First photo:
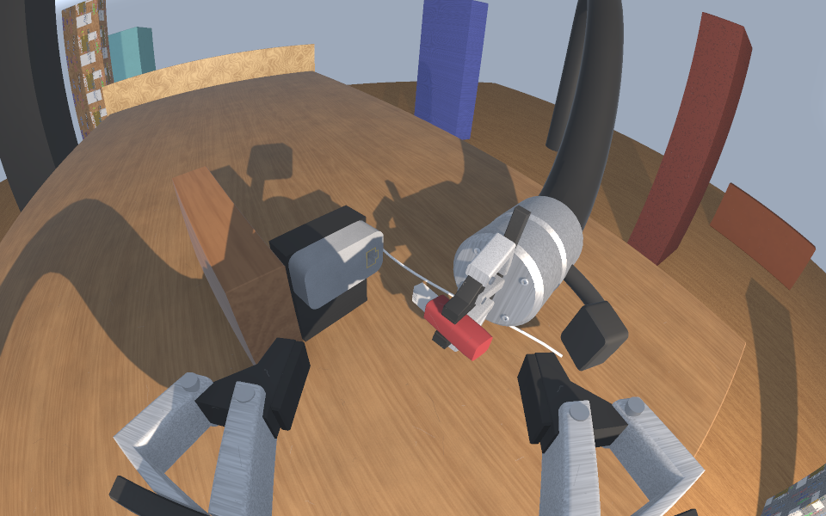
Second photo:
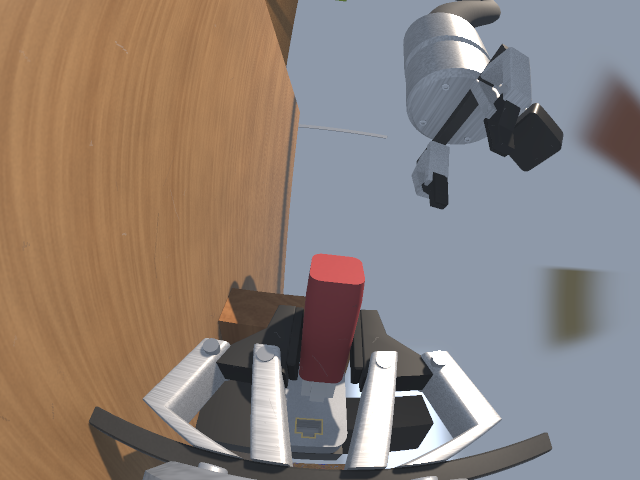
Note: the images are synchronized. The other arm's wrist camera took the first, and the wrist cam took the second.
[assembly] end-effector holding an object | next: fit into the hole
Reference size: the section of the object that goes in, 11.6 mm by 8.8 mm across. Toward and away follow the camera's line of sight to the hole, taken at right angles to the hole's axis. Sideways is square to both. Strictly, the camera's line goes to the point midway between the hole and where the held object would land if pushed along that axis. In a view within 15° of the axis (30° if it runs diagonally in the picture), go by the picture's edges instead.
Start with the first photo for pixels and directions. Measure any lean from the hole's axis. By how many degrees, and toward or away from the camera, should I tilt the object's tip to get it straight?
6 degrees, toward the camera.
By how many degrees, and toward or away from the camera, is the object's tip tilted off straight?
6 degrees, away from the camera.
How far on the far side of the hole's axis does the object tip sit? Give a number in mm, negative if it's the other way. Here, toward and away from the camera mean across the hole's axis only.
-1
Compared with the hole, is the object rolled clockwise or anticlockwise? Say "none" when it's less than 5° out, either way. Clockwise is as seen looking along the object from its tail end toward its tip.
none
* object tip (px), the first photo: x=416, y=291
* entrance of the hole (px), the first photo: x=371, y=257
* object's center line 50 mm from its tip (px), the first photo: x=477, y=344
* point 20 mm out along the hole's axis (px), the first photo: x=392, y=272
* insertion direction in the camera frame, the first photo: [-0.75, -0.46, 0.48]
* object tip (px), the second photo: x=317, y=390
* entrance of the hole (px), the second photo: x=309, y=426
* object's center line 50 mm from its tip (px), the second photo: x=335, y=281
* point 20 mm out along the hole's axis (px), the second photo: x=312, y=413
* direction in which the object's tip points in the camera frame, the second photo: [-0.12, 0.91, 0.40]
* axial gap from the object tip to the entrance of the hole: 42 mm
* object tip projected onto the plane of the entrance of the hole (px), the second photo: x=309, y=422
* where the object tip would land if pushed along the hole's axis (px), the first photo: x=368, y=259
